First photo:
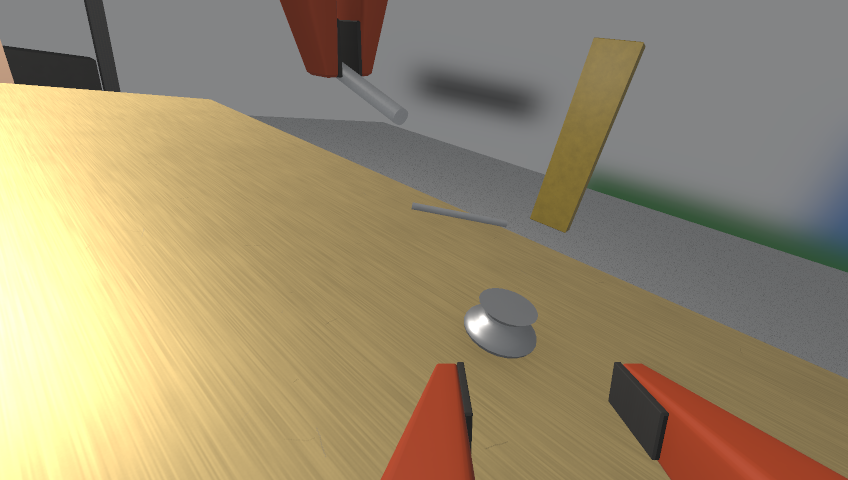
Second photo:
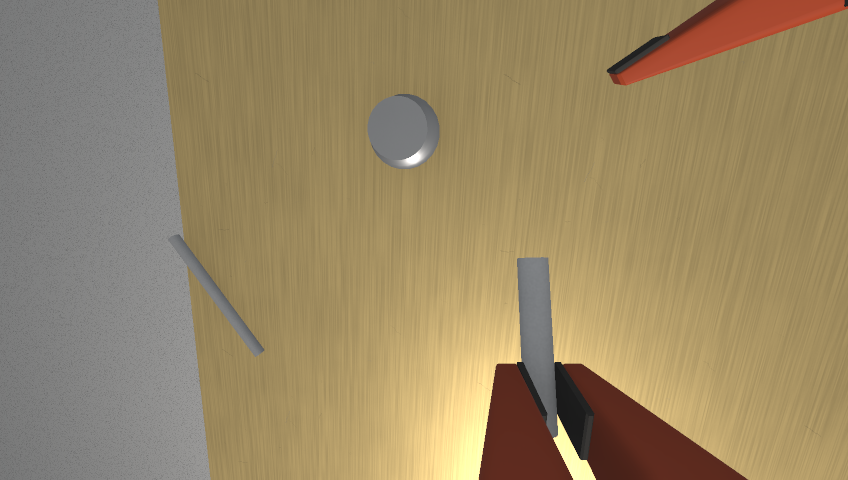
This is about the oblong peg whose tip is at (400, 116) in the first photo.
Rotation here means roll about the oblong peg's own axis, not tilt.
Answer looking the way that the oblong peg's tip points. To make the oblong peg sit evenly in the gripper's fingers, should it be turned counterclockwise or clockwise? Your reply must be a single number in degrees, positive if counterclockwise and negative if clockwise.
-24
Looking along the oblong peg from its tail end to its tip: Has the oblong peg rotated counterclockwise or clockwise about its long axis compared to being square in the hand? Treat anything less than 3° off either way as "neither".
Counterclockwise
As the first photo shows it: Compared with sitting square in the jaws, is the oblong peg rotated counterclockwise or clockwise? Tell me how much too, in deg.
Clockwise, 24°
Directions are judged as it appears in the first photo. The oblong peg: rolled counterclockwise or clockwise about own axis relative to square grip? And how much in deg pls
Clockwise, 24°
